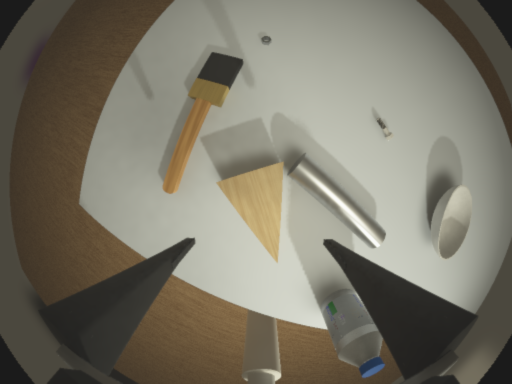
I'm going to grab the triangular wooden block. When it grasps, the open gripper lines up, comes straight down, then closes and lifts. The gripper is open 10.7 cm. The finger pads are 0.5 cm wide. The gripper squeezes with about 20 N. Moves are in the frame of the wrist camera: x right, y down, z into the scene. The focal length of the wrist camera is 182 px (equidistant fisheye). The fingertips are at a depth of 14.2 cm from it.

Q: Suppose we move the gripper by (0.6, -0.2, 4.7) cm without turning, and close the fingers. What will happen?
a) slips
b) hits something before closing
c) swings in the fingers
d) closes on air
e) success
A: d

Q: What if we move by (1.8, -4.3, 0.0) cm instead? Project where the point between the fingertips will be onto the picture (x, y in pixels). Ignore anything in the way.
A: (281, 189)

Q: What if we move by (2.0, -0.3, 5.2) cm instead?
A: (276, 227)

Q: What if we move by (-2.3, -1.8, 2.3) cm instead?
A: (233, 217)

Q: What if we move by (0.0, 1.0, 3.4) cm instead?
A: (258, 243)
